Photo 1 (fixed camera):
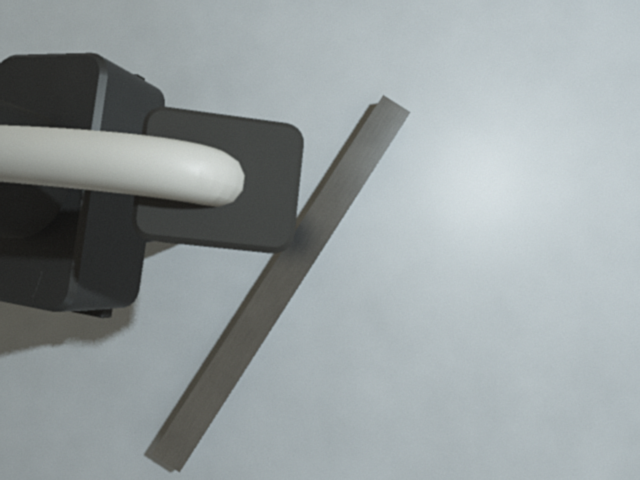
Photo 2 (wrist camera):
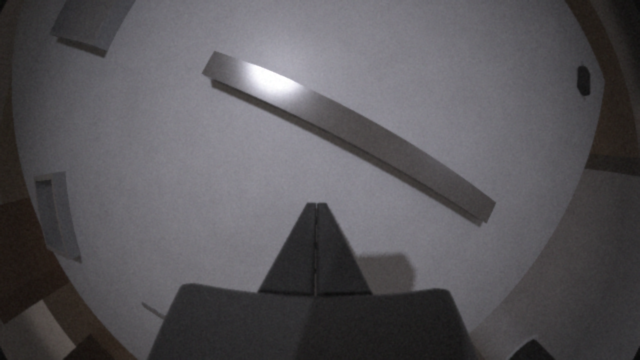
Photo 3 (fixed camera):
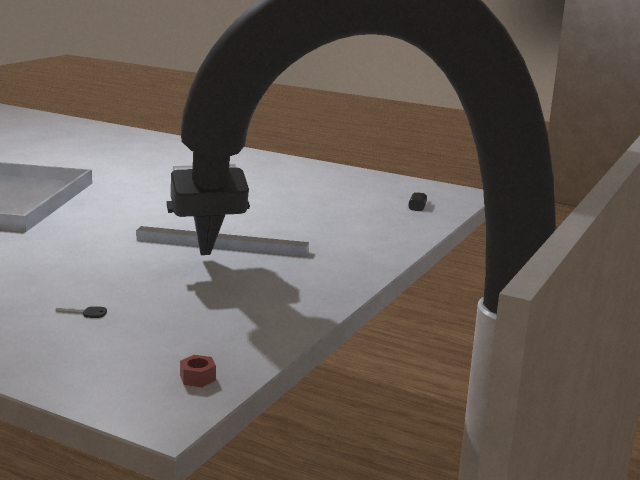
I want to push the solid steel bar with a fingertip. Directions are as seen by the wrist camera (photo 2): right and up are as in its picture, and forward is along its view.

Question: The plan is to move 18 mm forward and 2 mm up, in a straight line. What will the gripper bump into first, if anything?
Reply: The table

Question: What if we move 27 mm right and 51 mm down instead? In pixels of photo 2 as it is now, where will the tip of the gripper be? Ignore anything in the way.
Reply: [355, 279]
